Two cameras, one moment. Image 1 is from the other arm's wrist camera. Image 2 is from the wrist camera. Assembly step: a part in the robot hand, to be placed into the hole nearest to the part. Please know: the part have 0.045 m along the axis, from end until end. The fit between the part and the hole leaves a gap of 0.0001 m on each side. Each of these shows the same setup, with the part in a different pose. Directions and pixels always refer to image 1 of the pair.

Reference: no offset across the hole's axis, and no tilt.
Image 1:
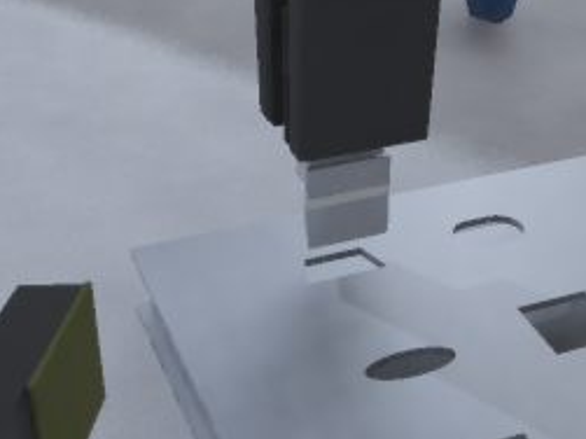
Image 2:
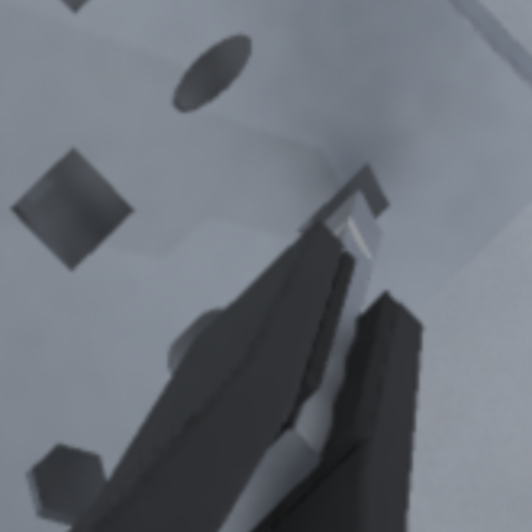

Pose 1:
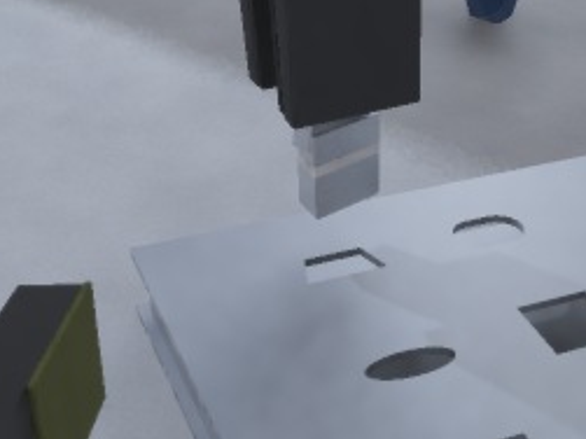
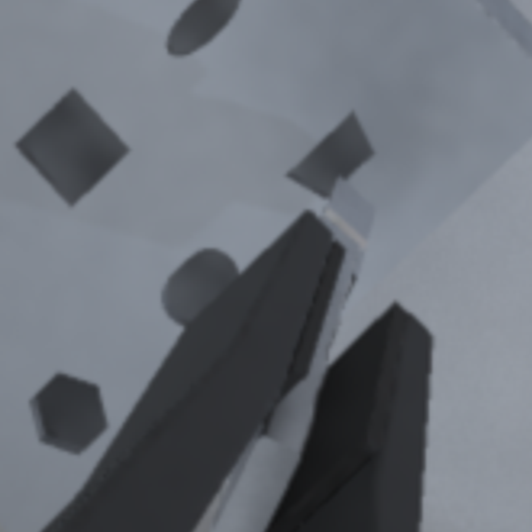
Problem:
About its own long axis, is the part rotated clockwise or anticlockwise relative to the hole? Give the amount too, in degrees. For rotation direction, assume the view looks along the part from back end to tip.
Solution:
19.9° anticlockwise
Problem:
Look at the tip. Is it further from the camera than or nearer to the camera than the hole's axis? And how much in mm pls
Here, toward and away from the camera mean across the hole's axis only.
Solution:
6.0 mm further
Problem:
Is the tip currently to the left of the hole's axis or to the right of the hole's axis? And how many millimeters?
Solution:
1.0 mm left
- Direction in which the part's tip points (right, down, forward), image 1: [-0.01, 0.86, 0.51]
